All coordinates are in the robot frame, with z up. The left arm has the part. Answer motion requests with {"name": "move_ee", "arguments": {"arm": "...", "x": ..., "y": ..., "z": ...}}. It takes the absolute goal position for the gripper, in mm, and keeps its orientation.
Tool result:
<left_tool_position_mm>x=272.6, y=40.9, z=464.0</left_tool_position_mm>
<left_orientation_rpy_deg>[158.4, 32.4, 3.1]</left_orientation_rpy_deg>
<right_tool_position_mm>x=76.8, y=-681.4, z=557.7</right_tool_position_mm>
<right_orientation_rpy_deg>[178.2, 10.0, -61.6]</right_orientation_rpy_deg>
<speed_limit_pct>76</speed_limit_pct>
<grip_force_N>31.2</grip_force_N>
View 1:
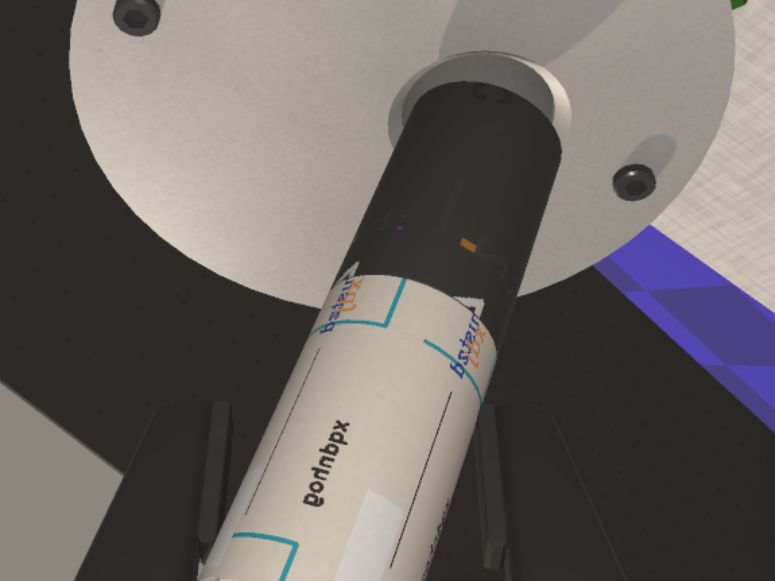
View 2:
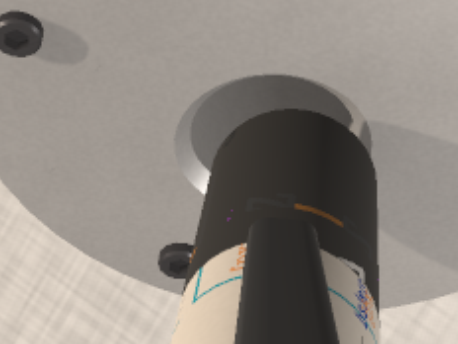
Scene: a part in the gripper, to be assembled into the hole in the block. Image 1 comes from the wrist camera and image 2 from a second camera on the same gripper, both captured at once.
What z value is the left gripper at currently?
464.0

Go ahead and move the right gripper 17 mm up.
{"name": "move_ee", "arguments": {"arm": "right", "x": 76.8, "y": -681.4, "z": 574.7}}
